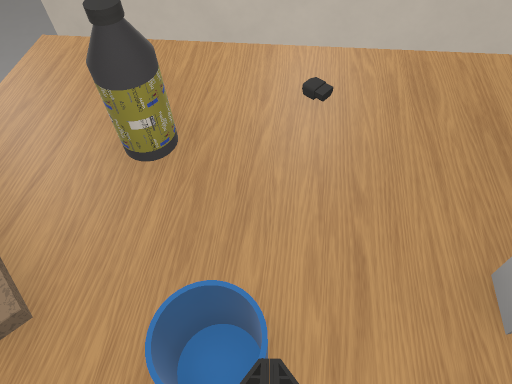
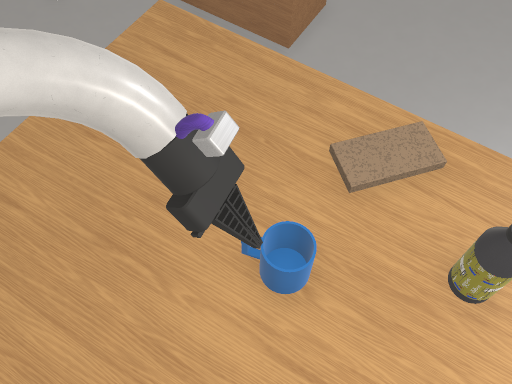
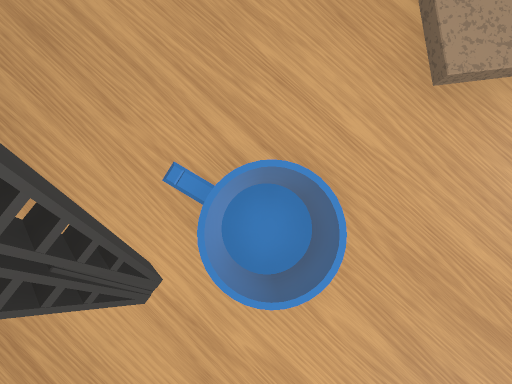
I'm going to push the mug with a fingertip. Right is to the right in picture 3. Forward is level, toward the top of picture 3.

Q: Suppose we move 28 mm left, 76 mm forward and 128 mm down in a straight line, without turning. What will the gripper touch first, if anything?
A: The mug
